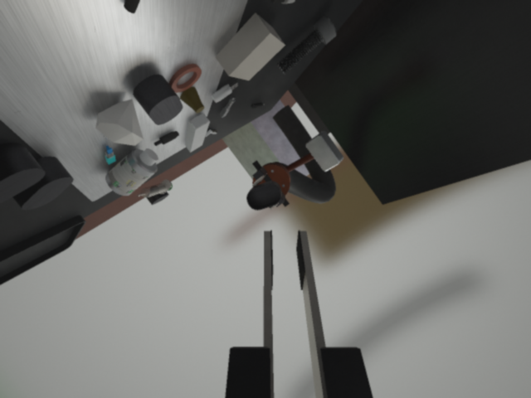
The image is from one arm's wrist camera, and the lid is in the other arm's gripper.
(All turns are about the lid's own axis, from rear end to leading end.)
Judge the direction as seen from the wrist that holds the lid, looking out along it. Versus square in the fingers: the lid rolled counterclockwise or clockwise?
counterclockwise

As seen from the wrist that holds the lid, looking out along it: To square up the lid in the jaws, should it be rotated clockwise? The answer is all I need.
yes
